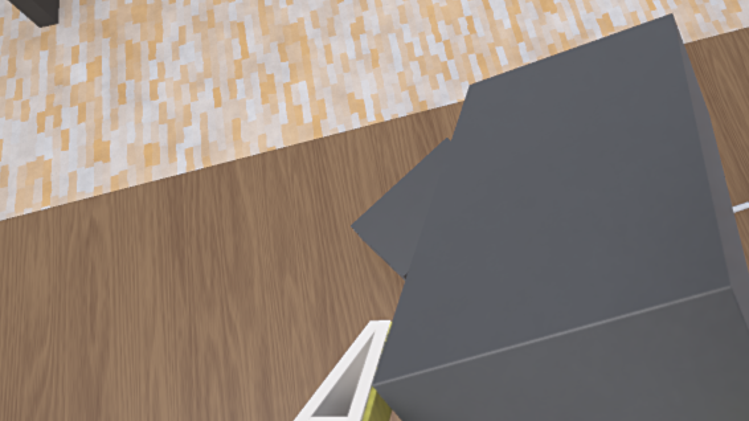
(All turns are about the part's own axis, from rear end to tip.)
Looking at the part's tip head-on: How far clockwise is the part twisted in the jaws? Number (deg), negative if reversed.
22.1
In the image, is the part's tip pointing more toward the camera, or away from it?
away
